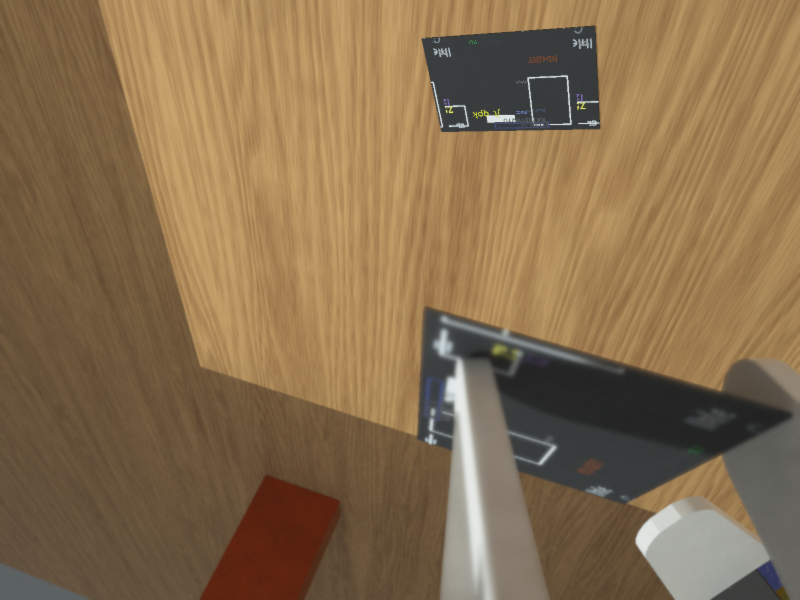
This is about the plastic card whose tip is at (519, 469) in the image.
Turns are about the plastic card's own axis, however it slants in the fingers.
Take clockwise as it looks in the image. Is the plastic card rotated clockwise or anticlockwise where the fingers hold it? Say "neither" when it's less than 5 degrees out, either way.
Clockwise
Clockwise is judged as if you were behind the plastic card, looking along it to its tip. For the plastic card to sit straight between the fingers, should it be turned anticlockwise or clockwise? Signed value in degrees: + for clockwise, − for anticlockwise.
-18
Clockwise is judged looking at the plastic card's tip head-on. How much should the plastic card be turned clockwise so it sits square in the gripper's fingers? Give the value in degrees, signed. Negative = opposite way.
18
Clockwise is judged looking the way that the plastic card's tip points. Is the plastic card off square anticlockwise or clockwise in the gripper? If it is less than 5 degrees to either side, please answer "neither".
Clockwise
